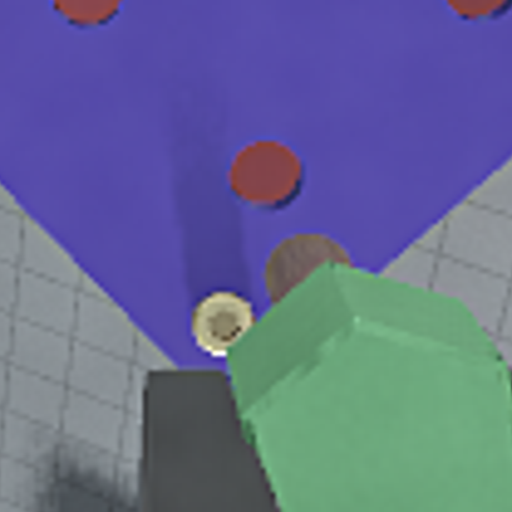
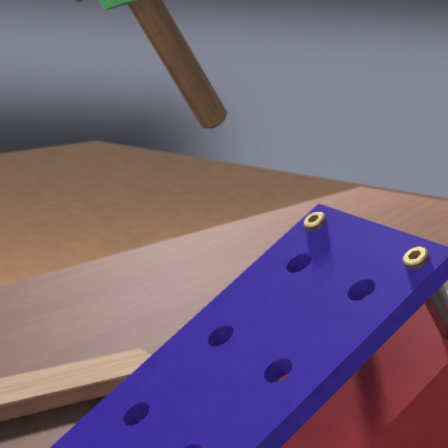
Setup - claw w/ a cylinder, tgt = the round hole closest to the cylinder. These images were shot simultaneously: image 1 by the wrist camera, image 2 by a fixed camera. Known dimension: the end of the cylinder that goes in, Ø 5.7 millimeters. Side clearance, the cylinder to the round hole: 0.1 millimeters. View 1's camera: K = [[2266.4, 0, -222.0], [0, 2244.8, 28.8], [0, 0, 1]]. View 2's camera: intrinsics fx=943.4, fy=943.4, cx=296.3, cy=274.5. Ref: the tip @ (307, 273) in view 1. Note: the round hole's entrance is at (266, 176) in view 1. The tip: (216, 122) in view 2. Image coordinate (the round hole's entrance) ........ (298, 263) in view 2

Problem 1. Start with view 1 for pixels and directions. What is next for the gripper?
It's lined up and straight, so slide it straight in.
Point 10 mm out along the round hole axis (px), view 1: (275, 198)
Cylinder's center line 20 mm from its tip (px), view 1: (339, 346)
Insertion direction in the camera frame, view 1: [0.14, -0.11, 0.98]
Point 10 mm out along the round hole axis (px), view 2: (278, 228)
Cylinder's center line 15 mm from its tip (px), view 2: (176, 56)
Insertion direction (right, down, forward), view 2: [0.43, 0.71, 0.55]
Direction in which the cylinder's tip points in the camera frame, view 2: [0.43, 0.72, 0.55]
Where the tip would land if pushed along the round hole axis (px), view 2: (298, 262)
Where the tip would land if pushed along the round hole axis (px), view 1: (266, 177)
